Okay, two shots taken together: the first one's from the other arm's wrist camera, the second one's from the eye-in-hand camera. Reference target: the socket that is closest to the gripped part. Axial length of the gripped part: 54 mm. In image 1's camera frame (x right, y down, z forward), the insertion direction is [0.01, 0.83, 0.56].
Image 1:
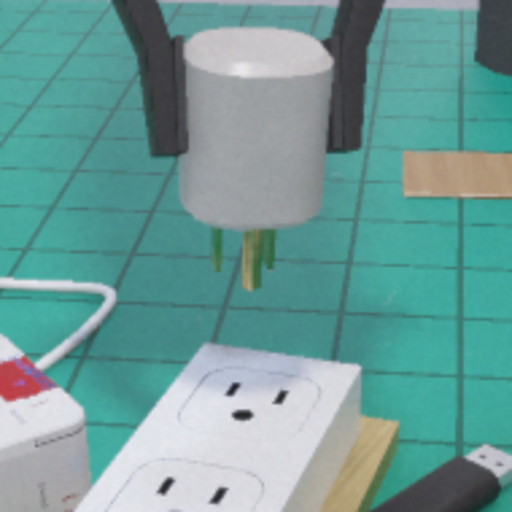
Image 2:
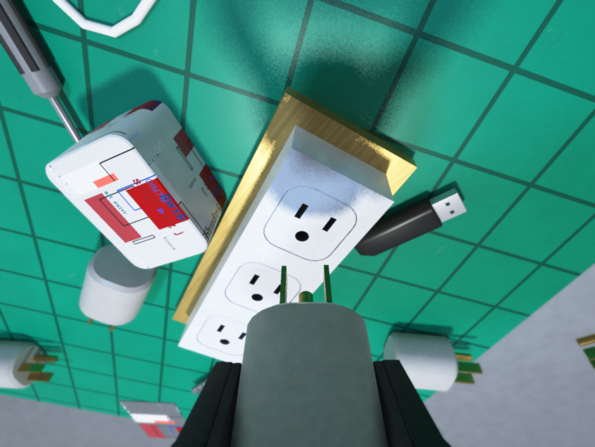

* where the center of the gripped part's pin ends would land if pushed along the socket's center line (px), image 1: (248, 396)
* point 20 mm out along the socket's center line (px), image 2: (306, 262)
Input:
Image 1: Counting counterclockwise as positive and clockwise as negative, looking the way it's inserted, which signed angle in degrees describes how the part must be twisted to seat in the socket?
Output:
-30°
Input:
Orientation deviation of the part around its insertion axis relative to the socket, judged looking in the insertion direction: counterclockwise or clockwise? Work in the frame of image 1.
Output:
counterclockwise
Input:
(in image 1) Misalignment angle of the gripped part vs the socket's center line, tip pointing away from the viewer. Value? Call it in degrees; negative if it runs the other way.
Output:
0
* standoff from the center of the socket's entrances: 32.9 mm
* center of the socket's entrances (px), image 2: (309, 226)
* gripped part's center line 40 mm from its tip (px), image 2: (308, 419)
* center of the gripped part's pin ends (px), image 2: (305, 282)
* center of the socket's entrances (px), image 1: (250, 403)
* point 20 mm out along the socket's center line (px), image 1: (249, 331)
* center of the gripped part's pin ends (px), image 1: (245, 276)
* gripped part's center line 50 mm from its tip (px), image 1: (256, 65)
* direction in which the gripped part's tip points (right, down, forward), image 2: [0.00, -0.63, 0.78]
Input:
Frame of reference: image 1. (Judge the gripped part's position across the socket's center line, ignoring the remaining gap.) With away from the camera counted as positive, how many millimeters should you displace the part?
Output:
-3.6 mm
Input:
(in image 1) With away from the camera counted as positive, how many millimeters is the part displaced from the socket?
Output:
3.6 mm
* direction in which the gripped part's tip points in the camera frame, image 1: [-0.06, 0.83, 0.56]
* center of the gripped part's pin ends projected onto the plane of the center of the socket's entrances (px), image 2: (309, 219)
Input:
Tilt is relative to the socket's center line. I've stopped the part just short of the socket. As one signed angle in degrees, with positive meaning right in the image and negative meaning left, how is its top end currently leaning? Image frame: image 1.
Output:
4°
